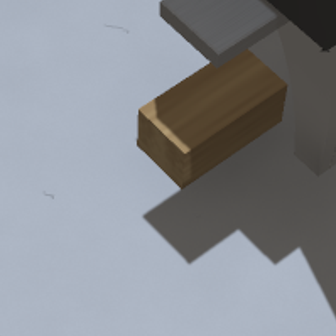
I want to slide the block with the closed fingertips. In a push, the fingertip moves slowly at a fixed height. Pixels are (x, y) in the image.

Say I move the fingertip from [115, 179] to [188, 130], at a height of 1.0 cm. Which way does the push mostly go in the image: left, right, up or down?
right

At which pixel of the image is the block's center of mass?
[211, 115]

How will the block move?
It slides along with almost no turn.
